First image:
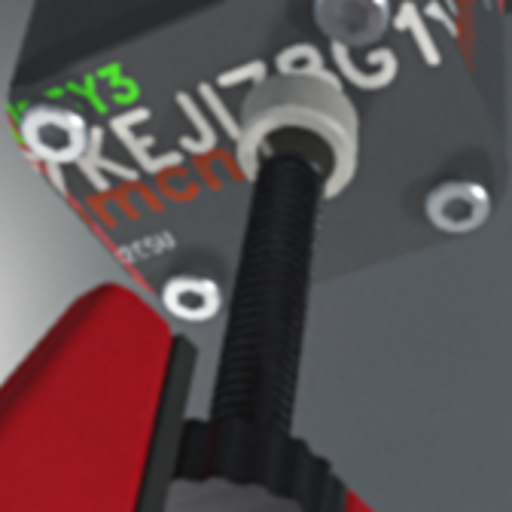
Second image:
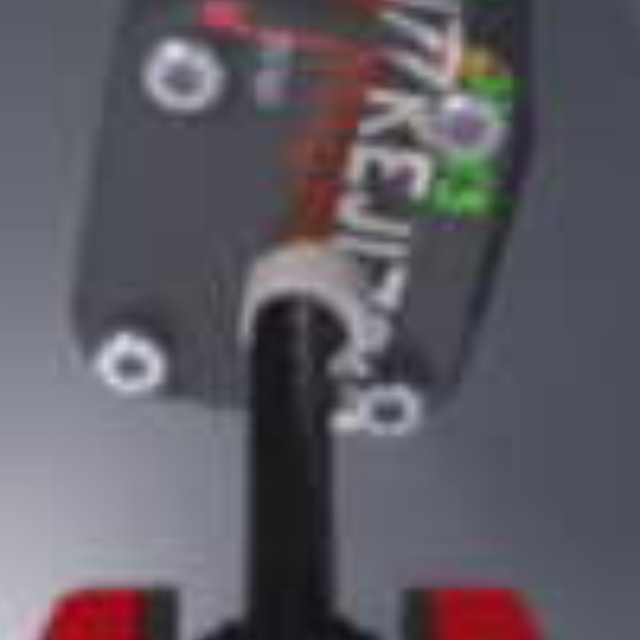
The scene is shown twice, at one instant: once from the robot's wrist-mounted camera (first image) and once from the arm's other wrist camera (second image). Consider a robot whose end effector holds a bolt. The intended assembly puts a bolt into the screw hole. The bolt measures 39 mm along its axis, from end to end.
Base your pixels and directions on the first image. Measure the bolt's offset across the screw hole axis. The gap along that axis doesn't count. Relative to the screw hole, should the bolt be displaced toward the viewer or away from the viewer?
Toward the viewer
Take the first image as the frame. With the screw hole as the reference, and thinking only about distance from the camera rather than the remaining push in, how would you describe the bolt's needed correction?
Closer to the camera
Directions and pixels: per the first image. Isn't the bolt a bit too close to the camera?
No
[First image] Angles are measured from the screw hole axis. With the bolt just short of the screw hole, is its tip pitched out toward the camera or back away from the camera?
Back away from the camera
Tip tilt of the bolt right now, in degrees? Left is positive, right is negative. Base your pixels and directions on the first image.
-3°
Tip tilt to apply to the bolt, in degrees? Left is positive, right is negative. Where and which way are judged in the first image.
+3°
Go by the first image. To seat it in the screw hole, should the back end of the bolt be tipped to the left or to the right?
right
